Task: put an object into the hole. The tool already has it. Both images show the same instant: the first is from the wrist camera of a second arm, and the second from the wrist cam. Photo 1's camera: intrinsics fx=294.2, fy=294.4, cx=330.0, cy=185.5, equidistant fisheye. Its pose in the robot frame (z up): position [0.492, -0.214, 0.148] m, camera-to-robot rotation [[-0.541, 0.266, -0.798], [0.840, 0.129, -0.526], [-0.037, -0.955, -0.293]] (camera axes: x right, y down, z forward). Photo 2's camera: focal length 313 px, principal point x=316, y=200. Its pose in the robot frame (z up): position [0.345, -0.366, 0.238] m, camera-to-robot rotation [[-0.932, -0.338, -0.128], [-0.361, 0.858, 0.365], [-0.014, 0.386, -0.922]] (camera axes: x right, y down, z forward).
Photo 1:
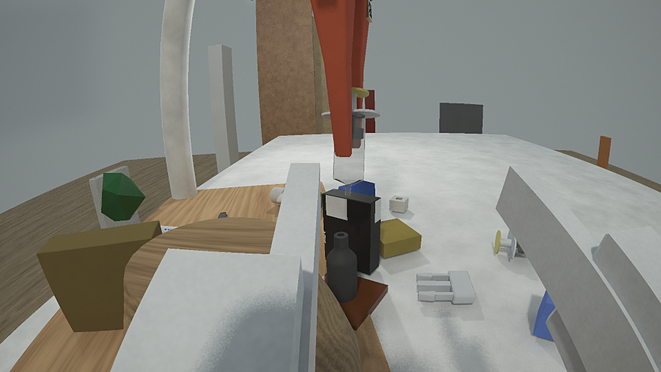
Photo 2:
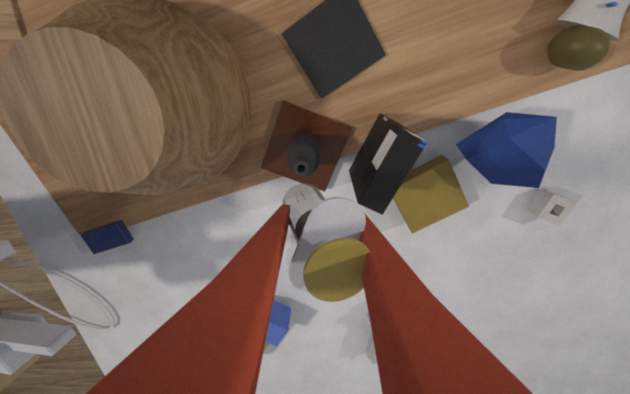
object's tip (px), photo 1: x=347, y=196
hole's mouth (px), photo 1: x=340, y=234
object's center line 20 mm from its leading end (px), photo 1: x=348, y=165
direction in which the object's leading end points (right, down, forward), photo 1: [-0.03, 1.00, 0.04]
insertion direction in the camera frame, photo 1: [0.04, 0.96, 0.29]
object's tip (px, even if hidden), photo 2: x=298, y=194
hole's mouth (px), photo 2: x=301, y=168
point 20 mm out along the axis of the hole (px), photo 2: x=299, y=179
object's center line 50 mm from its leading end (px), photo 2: x=324, y=242
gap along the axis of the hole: 28.5 mm
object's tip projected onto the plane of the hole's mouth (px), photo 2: x=301, y=176
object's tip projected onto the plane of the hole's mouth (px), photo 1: x=348, y=235

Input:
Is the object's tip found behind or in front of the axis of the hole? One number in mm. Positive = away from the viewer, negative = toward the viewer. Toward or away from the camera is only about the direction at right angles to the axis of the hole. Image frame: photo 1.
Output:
-0.8

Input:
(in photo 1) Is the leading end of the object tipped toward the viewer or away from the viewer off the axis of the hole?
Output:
toward

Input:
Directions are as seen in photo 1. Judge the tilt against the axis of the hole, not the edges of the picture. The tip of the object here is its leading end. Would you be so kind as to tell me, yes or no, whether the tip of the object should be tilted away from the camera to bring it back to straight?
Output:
Yes

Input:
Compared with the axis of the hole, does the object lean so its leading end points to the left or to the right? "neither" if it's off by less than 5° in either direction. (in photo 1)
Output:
neither

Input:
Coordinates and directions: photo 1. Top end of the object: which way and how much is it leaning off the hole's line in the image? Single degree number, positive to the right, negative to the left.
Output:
3°
